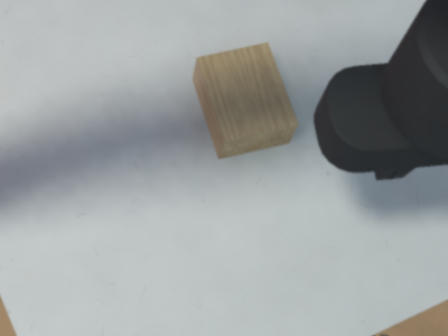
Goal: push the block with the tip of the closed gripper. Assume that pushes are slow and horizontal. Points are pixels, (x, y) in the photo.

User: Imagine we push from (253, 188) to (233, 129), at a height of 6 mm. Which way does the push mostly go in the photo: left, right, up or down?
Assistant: up

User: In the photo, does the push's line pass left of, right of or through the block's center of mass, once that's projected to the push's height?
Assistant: Left of it

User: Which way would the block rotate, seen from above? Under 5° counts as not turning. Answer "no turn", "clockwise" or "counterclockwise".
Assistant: clockwise
